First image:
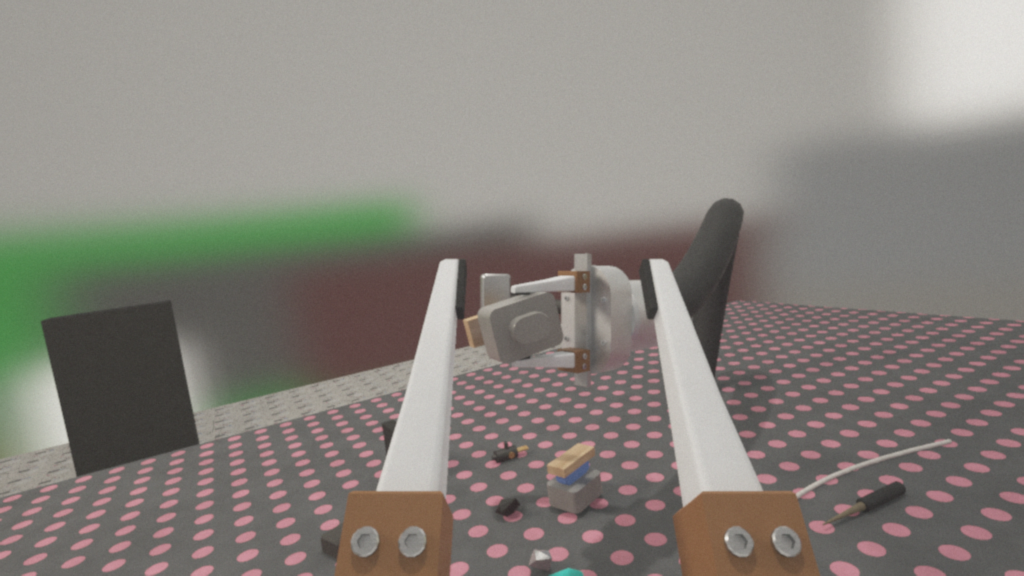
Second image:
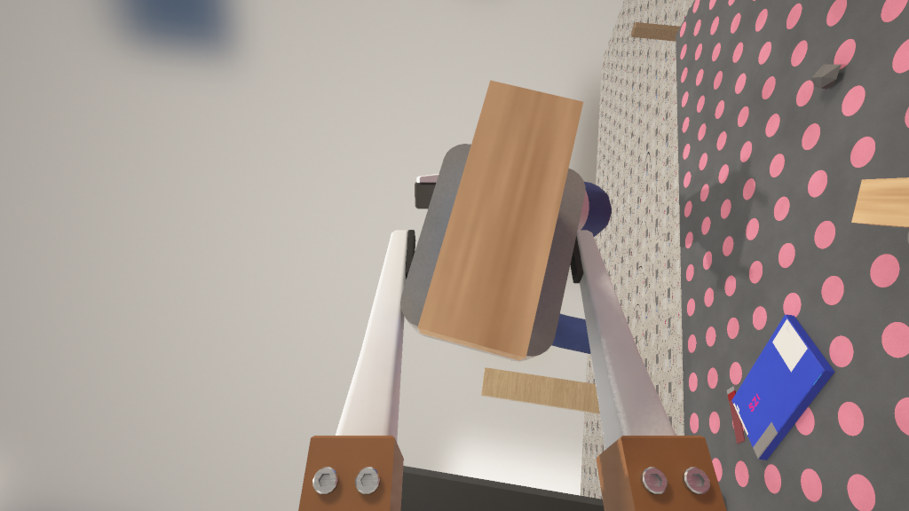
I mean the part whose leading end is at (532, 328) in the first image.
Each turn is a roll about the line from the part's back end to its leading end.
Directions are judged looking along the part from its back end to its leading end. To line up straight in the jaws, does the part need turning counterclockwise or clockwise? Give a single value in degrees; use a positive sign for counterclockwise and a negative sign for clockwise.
15

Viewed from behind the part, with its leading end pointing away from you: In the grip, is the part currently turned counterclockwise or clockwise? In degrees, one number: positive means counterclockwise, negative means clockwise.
-15
